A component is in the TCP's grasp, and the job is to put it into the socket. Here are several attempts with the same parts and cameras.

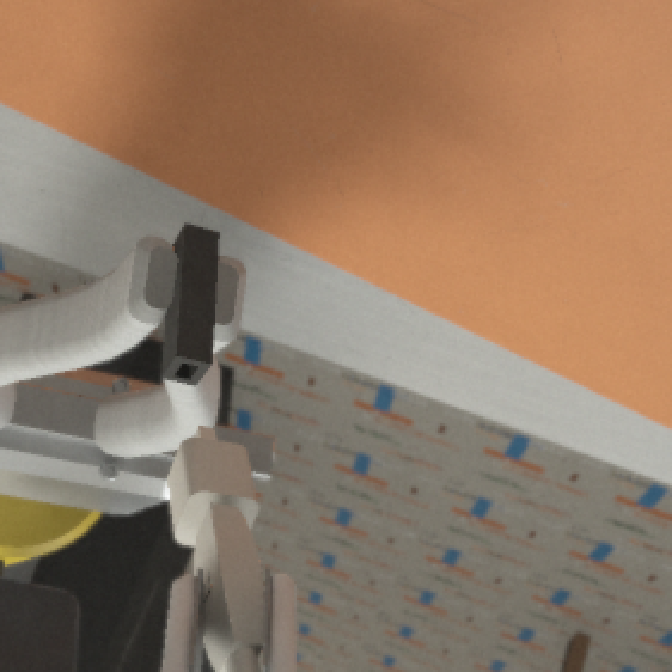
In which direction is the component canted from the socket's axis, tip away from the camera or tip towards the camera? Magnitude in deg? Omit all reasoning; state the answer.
25° away
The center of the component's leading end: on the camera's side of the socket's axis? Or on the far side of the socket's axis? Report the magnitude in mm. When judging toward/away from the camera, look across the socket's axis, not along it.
3.4 mm to the camera's side
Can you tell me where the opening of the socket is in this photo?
[186, 371]
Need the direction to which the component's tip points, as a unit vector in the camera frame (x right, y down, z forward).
[-0.16, -0.72, 0.68]

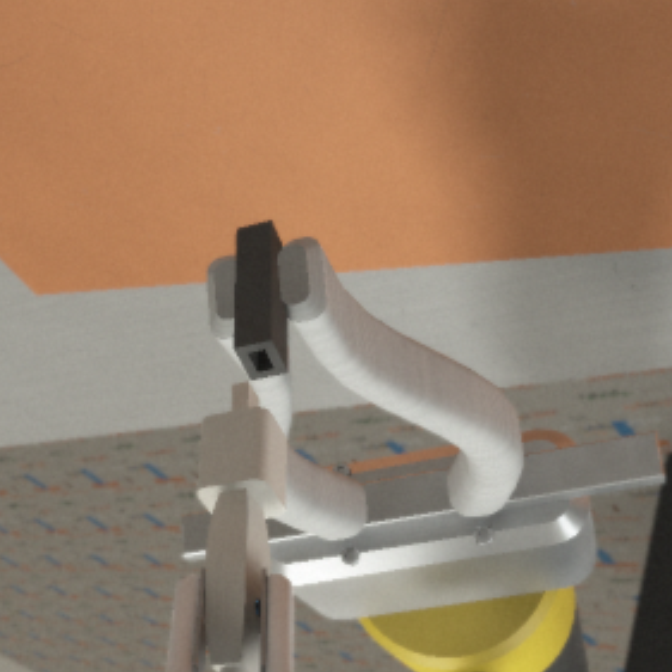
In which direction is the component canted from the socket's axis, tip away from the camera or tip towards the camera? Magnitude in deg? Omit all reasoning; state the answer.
2° towards
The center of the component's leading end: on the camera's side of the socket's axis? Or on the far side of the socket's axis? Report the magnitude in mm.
1.8 mm to the camera's side
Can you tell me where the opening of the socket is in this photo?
[261, 361]
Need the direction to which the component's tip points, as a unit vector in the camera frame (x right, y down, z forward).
[0.02, -0.89, 0.45]

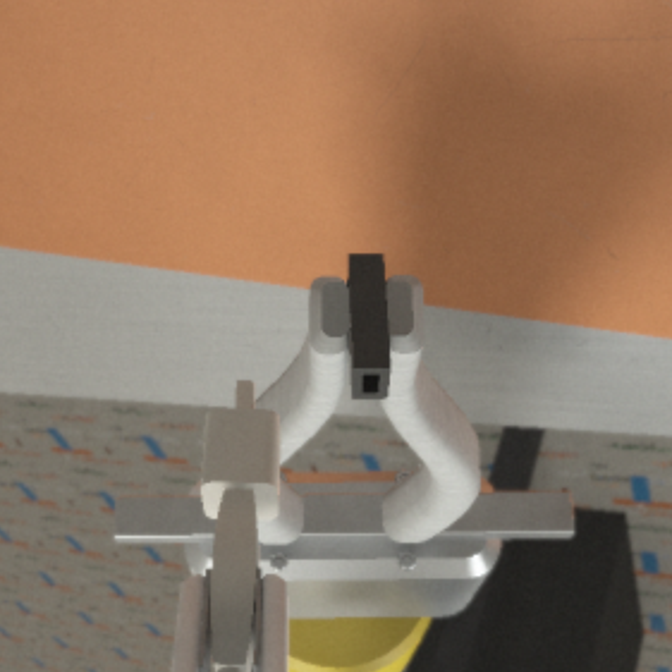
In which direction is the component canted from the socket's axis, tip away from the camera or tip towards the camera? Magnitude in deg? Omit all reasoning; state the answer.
3° towards
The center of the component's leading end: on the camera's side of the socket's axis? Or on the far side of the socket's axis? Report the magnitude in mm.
14.2 mm to the camera's side
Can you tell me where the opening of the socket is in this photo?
[370, 383]
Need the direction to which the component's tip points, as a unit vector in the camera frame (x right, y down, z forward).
[0.03, -0.90, 0.44]

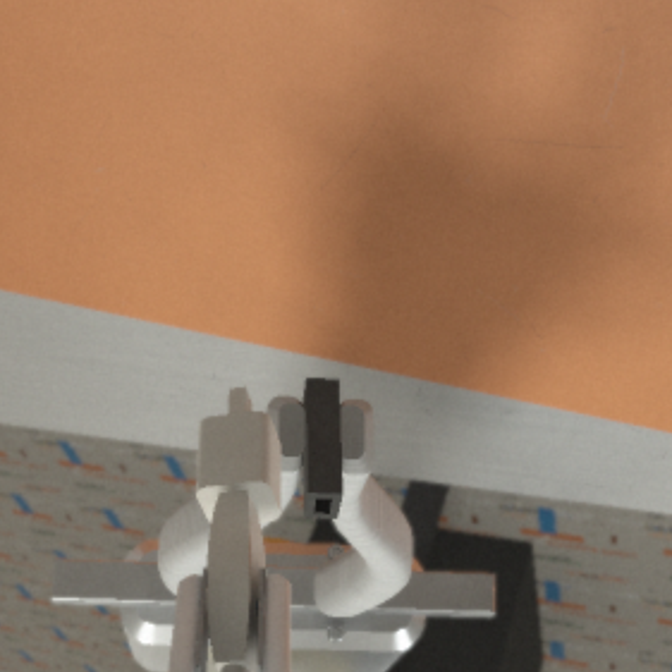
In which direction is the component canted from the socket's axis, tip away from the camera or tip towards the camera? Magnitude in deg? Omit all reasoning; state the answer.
0°
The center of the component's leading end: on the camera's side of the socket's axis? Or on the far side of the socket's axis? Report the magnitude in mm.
30.4 mm to the camera's side
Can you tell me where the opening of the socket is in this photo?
[323, 506]
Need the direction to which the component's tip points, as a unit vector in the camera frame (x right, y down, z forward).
[0.00, -0.87, 0.48]

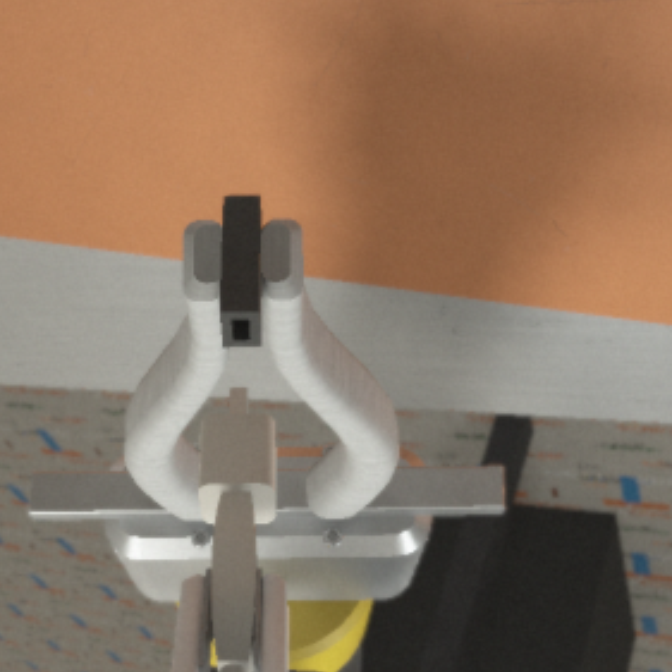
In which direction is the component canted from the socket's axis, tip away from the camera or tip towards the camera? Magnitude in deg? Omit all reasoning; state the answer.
0°
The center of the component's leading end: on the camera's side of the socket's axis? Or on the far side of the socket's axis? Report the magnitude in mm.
0.0 mm
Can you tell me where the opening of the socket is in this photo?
[240, 329]
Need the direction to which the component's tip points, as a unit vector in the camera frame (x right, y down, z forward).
[0.00, -0.87, 0.48]

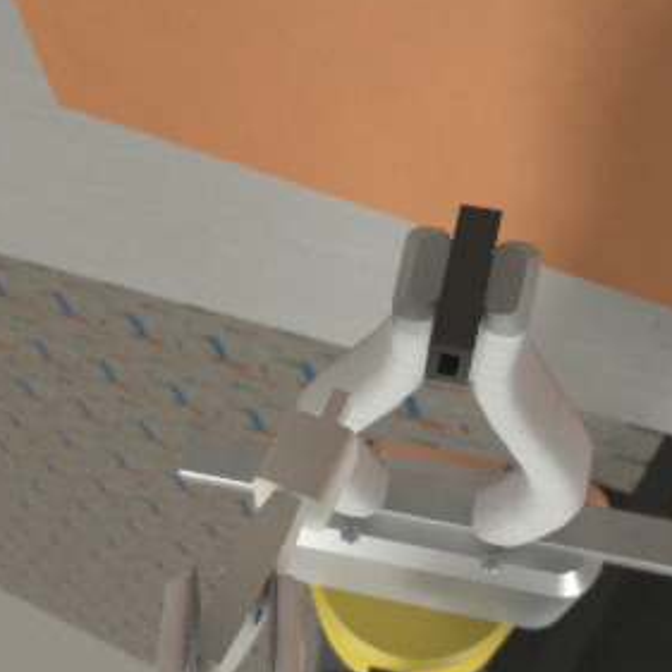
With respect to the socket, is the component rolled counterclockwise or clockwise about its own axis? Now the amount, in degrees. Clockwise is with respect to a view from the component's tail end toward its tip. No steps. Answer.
0°
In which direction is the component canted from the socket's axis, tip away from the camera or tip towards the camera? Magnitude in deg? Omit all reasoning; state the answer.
3° towards
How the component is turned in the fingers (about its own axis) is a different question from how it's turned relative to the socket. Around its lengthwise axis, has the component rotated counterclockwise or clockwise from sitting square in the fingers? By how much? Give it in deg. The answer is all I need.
1° counterclockwise
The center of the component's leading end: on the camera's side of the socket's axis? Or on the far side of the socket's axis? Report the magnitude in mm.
11.2 mm to the far side
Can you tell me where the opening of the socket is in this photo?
[448, 365]
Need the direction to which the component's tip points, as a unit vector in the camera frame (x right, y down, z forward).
[0.41, -0.84, 0.35]

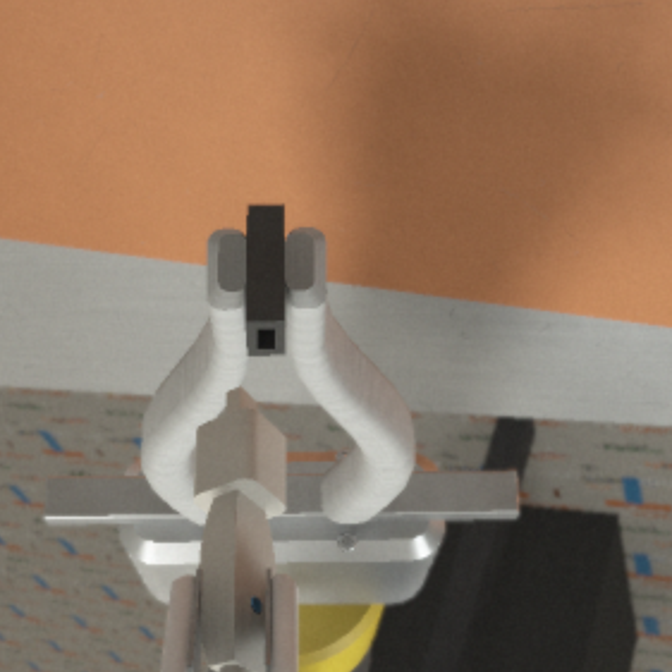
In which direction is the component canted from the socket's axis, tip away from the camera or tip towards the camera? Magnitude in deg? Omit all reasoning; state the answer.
0°
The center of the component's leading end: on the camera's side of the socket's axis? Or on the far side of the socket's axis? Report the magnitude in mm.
1.1 mm to the camera's side
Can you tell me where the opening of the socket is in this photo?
[265, 338]
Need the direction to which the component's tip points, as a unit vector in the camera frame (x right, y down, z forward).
[0.00, -0.87, 0.48]

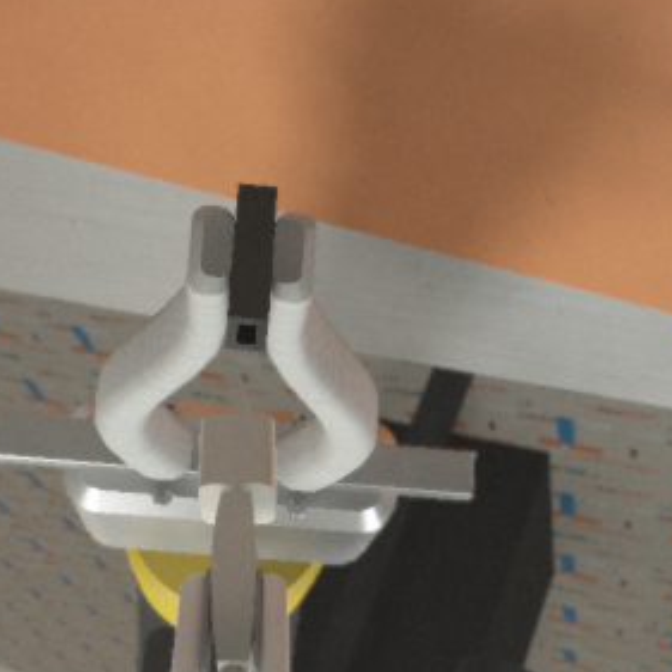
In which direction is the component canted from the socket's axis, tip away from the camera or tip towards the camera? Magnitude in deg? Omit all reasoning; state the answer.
5° away
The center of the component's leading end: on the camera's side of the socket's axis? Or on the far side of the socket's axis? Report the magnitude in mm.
5.1 mm to the far side
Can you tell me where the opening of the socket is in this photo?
[246, 334]
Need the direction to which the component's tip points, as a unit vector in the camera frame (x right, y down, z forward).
[0.00, -0.87, 0.48]
